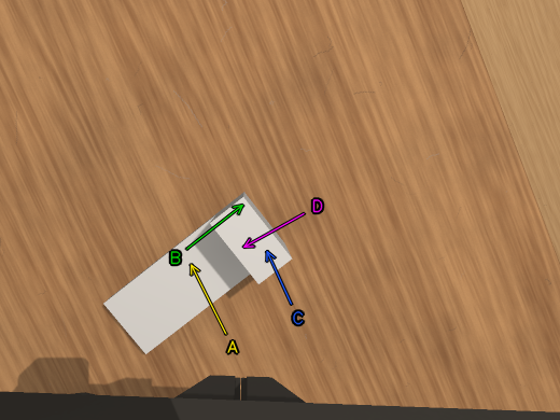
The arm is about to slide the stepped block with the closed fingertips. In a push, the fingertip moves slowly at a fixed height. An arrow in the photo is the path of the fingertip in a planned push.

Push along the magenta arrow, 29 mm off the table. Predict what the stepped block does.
It slides along with almost no turn.
